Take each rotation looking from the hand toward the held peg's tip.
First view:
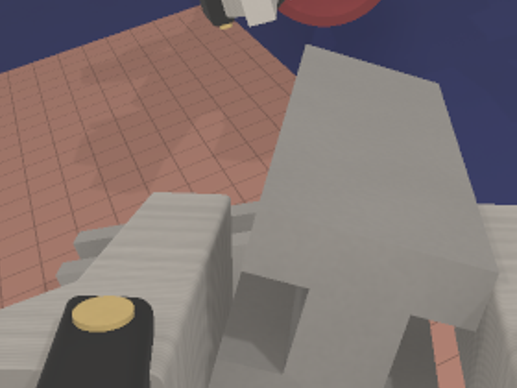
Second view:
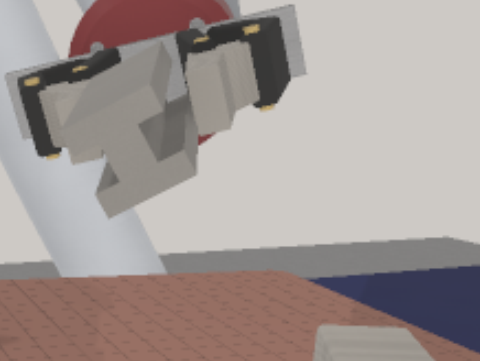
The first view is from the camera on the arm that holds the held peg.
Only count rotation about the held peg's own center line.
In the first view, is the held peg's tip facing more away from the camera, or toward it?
Away
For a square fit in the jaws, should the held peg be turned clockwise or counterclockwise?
Counterclockwise
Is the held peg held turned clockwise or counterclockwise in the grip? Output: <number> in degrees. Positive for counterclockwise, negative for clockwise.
-14
